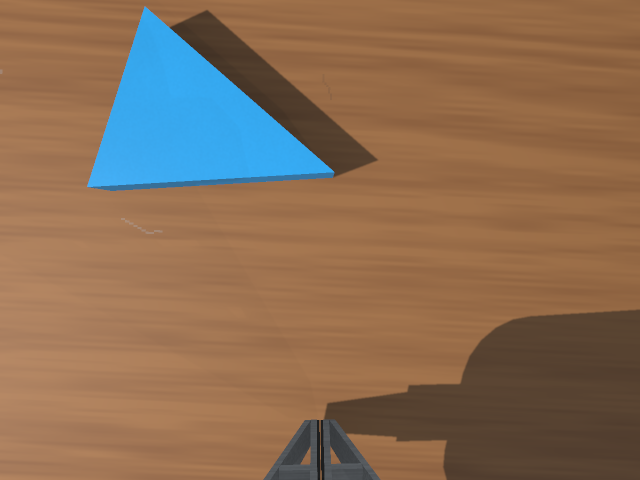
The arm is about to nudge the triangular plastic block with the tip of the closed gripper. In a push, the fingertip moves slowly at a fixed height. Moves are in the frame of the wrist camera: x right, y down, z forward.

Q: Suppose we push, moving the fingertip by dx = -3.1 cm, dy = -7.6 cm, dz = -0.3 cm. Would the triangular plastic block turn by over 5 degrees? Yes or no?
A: No

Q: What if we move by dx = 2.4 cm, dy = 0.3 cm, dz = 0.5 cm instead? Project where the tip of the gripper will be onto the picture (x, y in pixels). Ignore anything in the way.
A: (407, 434)

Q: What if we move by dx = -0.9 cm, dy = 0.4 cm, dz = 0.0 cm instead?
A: (284, 448)
